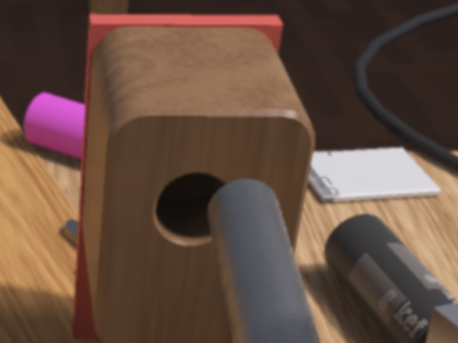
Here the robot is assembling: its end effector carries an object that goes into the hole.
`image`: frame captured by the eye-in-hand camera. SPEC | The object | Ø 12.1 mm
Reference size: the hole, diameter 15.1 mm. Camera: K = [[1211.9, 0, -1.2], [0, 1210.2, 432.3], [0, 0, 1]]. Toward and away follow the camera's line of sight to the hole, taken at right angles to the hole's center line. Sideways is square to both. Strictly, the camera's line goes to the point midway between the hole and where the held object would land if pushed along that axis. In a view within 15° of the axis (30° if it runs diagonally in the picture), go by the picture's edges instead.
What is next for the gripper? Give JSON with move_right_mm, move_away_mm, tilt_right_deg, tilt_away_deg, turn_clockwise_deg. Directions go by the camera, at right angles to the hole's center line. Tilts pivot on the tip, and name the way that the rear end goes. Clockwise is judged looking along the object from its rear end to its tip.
{"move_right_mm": -8.2, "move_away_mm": 12.3, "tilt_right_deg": 2, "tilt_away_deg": 1, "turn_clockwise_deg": 0}
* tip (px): (242, 210)
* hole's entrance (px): (194, 209)
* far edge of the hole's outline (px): (204, 240)
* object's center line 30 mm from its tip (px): (266, 305)
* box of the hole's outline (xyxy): [155, 174, 233, 242]
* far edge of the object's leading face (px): (251, 239)
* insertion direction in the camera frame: [-0.01, -0.63, 0.78]
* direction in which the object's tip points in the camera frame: [0.04, -0.62, 0.78]
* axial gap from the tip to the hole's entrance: 27 mm
